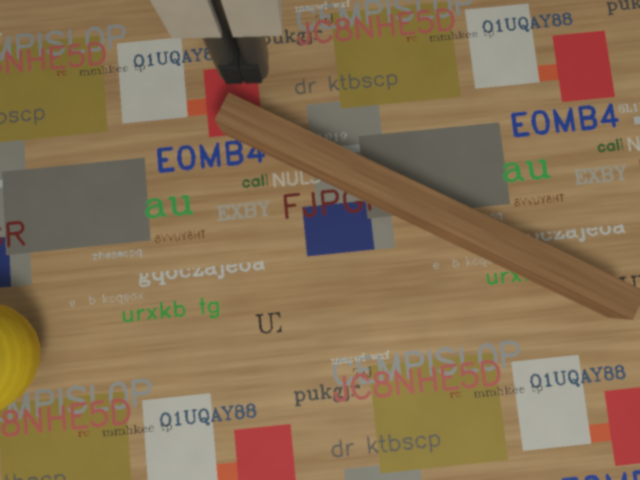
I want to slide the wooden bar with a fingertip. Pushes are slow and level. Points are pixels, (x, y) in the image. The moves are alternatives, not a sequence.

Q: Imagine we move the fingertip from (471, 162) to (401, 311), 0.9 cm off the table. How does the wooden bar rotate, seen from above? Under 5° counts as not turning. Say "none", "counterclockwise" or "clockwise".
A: clockwise

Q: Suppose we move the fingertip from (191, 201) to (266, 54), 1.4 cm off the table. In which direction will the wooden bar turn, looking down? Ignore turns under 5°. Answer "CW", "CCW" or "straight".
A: CW

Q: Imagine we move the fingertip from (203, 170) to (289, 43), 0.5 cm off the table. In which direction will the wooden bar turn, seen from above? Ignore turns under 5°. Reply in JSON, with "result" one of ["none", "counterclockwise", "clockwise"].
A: {"result": "clockwise"}

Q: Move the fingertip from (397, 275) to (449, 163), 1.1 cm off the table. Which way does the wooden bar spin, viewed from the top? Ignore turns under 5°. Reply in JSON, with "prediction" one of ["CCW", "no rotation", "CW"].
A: {"prediction": "CCW"}

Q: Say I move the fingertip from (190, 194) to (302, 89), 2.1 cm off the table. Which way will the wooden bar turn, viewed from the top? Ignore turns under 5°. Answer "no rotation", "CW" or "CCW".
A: CW

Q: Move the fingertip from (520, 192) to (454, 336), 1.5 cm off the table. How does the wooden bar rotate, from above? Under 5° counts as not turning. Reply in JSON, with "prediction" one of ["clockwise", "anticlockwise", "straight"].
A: {"prediction": "clockwise"}
